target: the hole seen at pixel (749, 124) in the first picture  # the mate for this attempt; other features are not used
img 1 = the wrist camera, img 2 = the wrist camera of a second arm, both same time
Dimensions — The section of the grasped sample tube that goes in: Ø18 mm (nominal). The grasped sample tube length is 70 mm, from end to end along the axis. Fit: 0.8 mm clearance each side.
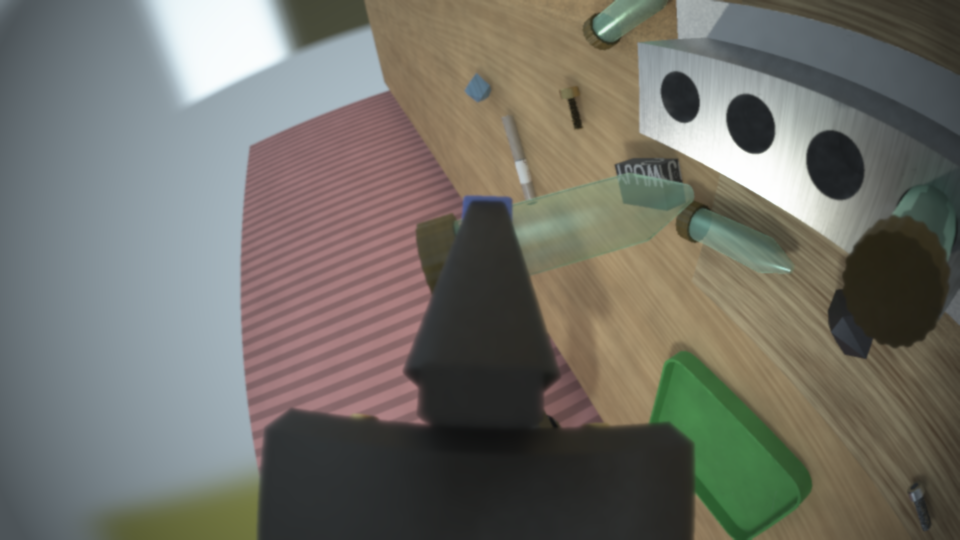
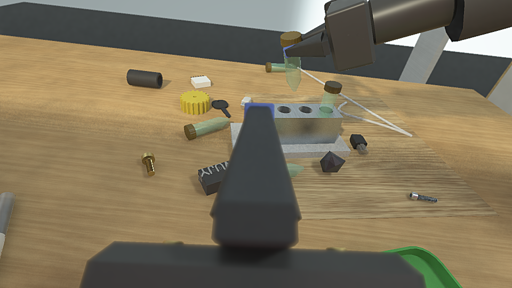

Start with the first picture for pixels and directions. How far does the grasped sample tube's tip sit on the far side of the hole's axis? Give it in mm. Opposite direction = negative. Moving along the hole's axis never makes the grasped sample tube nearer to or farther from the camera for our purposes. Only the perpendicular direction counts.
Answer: 4

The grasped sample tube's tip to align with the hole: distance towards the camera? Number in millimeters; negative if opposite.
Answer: 4

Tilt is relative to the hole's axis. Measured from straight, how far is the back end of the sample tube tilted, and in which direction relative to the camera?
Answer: 15°, away from the camera

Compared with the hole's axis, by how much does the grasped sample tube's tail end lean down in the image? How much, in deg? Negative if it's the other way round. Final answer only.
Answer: -6

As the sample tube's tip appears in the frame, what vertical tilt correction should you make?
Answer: Tip tilted up
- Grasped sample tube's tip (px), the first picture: [689, 193]
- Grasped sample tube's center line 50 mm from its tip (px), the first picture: [510, 243]
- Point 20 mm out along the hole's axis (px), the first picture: [714, 135]
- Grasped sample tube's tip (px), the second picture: [294, 90]
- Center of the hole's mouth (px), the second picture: [284, 109]
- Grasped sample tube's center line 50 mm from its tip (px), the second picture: [291, 53]
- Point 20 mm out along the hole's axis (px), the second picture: [286, 96]
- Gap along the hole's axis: 35 mm
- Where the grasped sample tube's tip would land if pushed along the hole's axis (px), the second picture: [289, 114]
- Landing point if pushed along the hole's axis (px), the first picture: [755, 164]
